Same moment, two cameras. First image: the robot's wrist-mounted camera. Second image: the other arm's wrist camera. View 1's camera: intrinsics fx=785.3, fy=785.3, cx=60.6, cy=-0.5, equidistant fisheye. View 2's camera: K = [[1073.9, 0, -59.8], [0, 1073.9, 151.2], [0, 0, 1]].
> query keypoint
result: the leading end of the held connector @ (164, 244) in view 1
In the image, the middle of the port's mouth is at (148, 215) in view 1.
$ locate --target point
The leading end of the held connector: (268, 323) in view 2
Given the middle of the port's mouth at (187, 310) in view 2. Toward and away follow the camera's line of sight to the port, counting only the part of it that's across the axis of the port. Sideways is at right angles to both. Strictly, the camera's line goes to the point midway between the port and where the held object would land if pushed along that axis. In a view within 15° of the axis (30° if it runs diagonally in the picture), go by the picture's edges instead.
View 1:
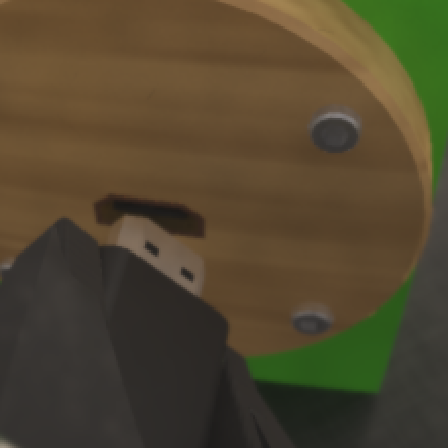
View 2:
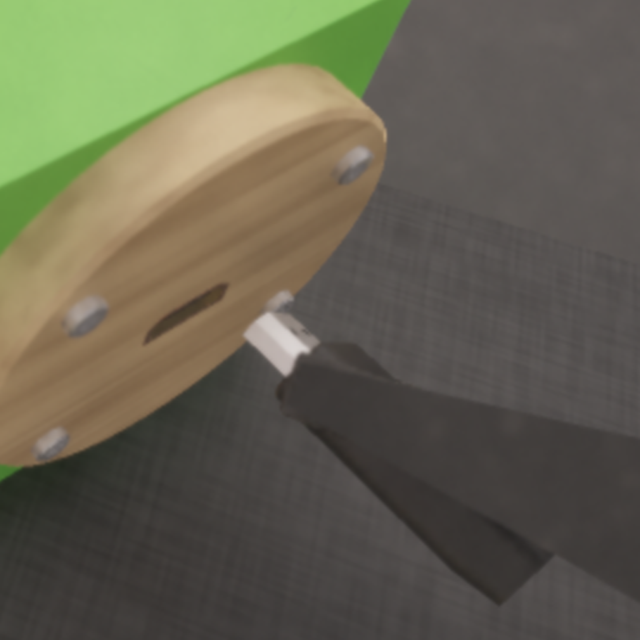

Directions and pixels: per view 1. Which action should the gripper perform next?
Swing the held connector's rear end 3 degrees left and 3 degrees farther from the camera, pivoting on its leading end. Turn it 44 degrees counterclockwise, as seen from its rear end. Shift the held connector 3 mm left and 8 mm farther from the camera. Then guide it straight in.
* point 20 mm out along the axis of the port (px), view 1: (108, 325)
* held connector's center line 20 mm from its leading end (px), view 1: (130, 370)
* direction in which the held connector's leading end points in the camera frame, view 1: [0.28, -0.50, 0.82]
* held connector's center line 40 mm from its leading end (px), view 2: (498, 540)
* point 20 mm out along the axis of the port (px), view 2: (276, 412)
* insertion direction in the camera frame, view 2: [-0.53, -0.67, 0.52]
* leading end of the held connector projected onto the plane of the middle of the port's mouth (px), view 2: (222, 273)
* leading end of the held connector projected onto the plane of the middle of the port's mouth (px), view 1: (181, 189)
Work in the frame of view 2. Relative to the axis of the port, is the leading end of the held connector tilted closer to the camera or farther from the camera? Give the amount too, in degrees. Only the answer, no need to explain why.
0 degrees
